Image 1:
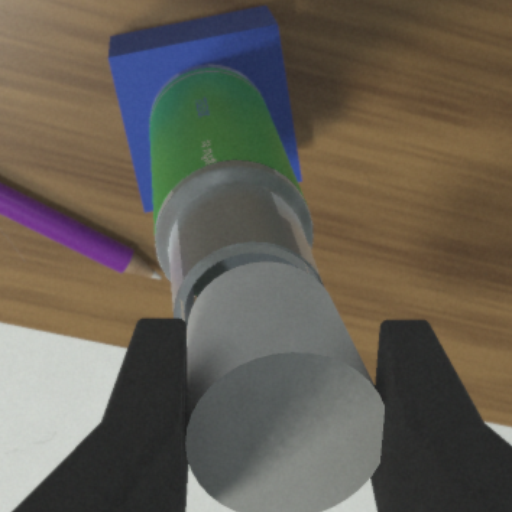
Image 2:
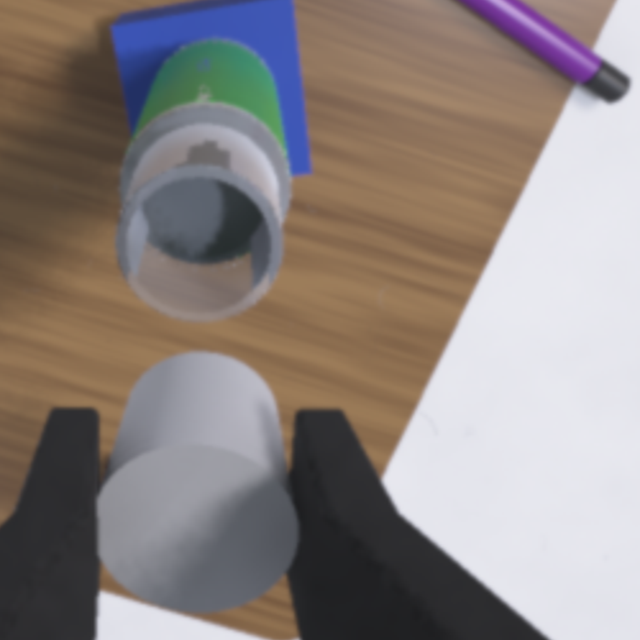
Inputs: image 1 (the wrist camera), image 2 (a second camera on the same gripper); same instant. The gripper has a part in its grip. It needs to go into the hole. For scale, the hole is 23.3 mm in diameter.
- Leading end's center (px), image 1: (262, 329)
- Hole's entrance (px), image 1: (251, 312)
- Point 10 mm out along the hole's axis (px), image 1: (257, 342)
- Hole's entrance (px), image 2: (198, 247)
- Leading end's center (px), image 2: (201, 420)
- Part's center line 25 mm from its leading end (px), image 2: (194, 529)
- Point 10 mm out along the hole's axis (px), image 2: (196, 270)
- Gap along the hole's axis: 30.1 mm
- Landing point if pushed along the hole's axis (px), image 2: (207, 328)
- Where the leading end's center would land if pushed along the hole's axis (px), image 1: (241, 239)
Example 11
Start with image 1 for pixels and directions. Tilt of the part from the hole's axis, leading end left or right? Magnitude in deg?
0°
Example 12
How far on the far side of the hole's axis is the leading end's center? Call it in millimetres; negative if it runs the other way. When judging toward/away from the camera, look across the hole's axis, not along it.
-14.3
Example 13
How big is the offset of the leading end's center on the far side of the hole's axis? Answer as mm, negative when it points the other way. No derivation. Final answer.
-14.3
